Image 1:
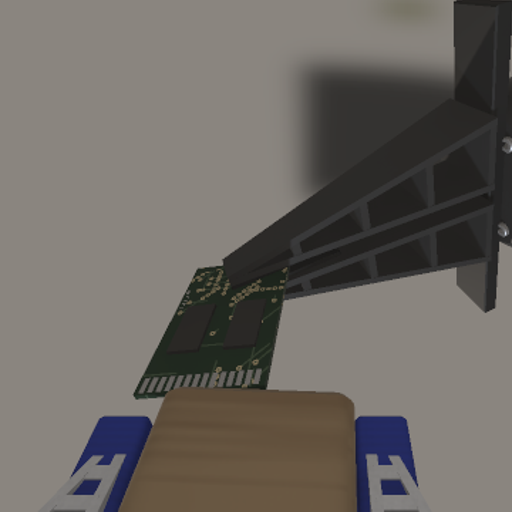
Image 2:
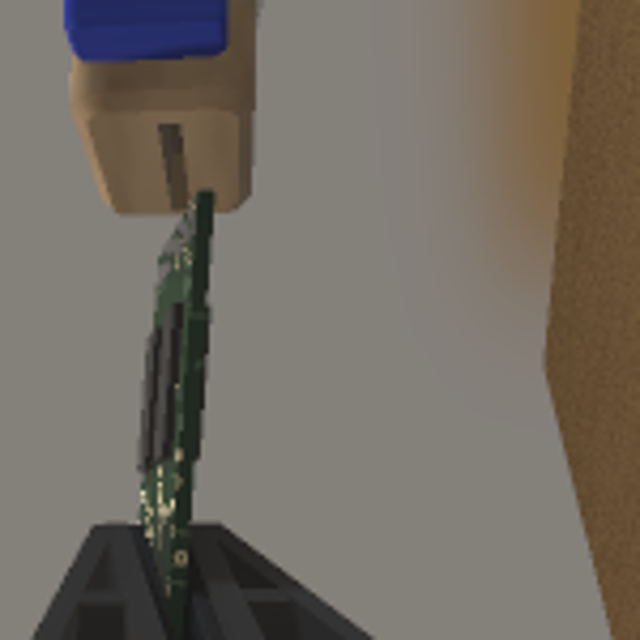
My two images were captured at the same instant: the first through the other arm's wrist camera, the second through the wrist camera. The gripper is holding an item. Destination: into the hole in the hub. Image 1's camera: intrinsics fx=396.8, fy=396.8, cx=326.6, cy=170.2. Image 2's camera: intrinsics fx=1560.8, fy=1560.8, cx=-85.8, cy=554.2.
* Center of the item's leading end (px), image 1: (198, 392)
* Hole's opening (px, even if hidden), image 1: (258, 406)
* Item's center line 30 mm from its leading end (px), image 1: (233, 293)
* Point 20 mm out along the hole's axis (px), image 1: (273, 327)
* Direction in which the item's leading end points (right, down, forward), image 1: [-0.04, 0.43, -0.90]
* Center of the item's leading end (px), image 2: (184, 225)
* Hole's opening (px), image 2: (175, 171)
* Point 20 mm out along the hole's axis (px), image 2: (171, 383)
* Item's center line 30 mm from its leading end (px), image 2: (162, 517)
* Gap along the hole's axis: 2.1 mm
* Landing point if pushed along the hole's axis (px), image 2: (185, 205)
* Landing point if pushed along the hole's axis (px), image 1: (195, 402)

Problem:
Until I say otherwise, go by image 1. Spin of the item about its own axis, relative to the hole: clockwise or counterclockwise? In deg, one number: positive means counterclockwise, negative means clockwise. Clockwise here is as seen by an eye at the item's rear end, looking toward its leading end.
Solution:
-10

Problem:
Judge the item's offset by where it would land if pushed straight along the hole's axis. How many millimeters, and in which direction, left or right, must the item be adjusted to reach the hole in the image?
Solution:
12.9 mm, right

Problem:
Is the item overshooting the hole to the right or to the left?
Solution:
left

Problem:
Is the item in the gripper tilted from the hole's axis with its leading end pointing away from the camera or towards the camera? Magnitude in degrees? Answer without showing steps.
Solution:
Towards, 3 degrees

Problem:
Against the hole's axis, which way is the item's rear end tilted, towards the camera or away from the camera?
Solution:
Away

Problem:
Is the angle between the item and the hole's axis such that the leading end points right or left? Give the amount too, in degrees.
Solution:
Left, 1 degree
